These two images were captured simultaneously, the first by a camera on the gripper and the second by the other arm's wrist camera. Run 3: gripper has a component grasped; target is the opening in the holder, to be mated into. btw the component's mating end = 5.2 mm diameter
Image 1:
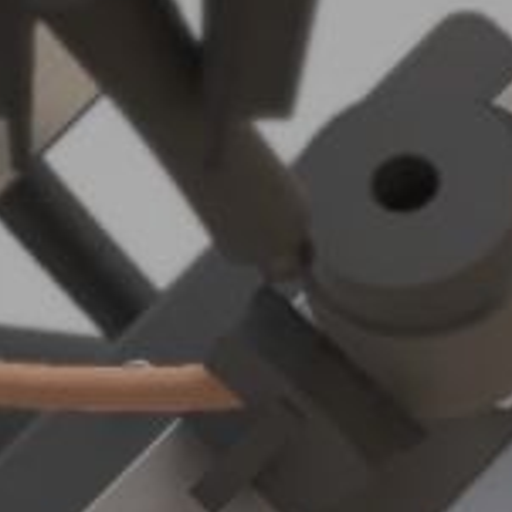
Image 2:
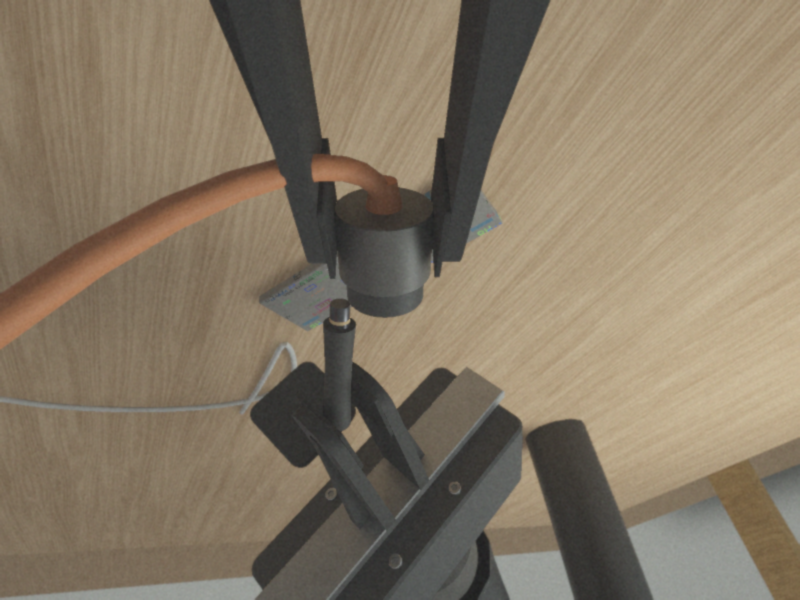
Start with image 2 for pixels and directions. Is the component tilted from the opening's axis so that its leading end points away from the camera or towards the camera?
away
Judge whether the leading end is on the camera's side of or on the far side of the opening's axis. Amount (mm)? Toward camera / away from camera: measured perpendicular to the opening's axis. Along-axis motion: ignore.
camera's side, 1.8 mm
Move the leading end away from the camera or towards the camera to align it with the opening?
away
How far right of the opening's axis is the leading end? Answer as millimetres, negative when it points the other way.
-11.3
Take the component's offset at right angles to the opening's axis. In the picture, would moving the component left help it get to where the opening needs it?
No
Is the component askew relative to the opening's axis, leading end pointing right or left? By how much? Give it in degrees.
right, 5.4 degrees
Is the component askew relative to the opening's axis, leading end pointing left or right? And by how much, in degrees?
right, 5.4 degrees
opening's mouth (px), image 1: (404, 183)
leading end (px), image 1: (286, 255)
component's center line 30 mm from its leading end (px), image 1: (136, 46)
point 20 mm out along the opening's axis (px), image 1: (366, 41)
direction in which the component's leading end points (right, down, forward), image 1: [0.43, 0.46, 0.78]
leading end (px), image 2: (340, 303)
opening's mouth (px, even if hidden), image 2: (385, 293)
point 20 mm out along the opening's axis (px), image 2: (386, 352)
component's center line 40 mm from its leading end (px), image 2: (336, 421)
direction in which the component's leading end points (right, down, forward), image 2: [0.09, -0.86, -0.50]
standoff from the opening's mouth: 0.9 mm
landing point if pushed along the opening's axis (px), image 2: (340, 300)
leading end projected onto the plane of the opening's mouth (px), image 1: (288, 260)
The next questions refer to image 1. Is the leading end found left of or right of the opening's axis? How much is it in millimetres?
left, 10.9 mm
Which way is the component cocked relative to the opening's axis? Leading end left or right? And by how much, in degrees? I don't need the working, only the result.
right, 7.6 degrees
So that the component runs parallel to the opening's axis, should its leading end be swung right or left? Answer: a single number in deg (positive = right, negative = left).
-7.6
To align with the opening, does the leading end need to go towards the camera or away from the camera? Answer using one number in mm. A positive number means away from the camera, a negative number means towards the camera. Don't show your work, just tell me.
+3.6
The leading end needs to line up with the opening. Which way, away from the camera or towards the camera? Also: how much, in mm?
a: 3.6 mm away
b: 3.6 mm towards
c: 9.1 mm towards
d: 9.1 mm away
a
